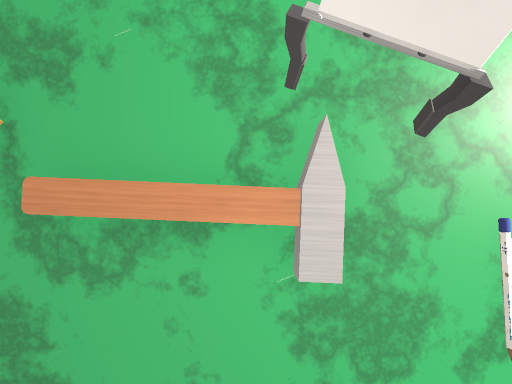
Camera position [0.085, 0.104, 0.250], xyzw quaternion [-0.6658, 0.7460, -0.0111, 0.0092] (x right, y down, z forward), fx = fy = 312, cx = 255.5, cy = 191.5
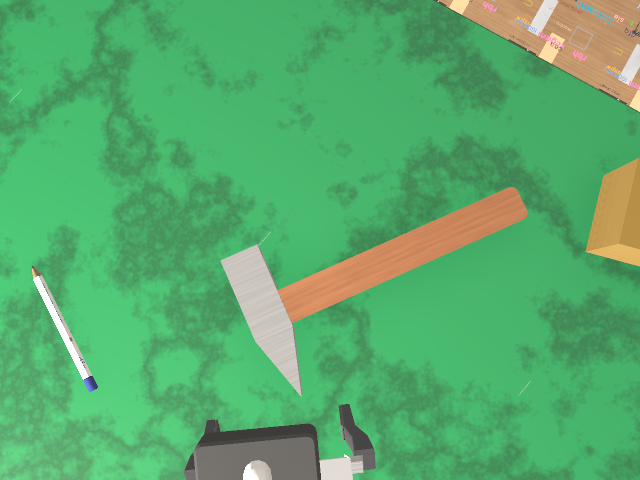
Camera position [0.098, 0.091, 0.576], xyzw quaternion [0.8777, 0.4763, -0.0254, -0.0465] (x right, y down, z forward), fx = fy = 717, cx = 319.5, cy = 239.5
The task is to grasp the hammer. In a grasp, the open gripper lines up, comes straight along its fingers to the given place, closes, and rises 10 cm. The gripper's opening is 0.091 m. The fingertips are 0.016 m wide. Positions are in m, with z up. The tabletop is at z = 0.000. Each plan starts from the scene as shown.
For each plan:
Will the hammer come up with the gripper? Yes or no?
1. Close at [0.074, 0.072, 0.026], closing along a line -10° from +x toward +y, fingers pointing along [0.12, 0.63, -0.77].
No
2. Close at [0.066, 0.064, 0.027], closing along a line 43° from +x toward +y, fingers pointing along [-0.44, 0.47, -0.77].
No
